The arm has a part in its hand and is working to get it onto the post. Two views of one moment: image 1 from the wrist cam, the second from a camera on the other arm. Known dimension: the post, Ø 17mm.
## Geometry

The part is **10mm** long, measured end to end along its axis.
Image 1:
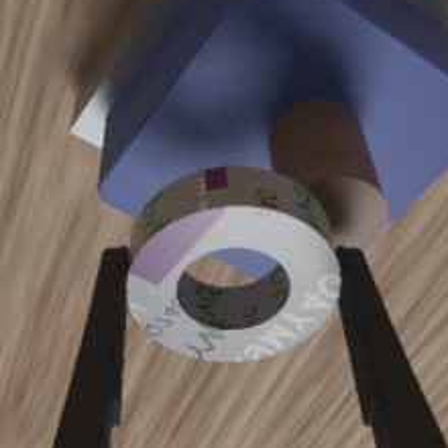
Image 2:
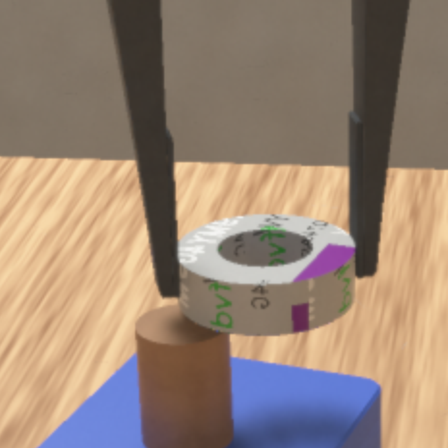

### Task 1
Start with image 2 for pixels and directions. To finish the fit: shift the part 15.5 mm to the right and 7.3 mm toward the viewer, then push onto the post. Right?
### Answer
Not yet. That move goes the wrong way. Move the part 15.5 mm to the left and 7.3 mm toward the viewer. Then push it straight on.
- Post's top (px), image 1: [334, 221]
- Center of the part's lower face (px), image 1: [229, 247]
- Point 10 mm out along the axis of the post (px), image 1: [343, 262]
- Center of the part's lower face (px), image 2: [266, 298]
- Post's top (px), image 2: [182, 323]
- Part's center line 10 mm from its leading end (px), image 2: [265, 248]
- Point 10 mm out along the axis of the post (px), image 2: [179, 272]
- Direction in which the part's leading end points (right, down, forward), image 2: [0.01, 0.92, 0.39]
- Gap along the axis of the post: 1.0 mm
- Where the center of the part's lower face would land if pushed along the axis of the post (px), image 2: [266, 303]
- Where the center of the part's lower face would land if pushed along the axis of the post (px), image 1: [229, 243]
